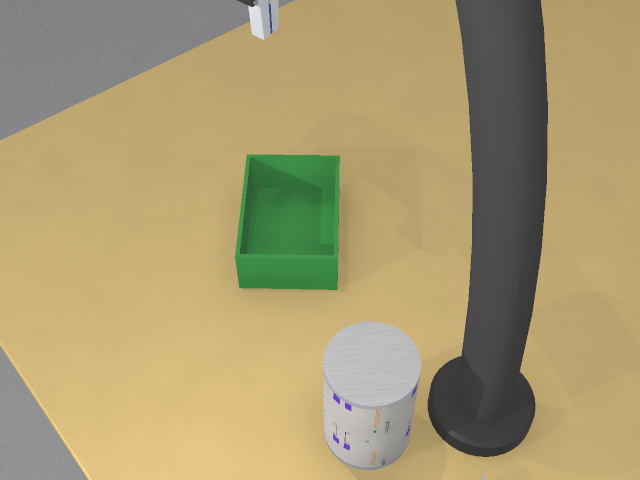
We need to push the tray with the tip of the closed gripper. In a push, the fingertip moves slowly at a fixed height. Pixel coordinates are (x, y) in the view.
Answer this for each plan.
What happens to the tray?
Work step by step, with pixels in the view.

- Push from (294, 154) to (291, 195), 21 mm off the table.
Center of mass: (291, 224)
Looking along the push, its line passes 1 mm right of the center of mass.
That leaves almost no lever to turn it.
Answer: It slides along with almost no turn.
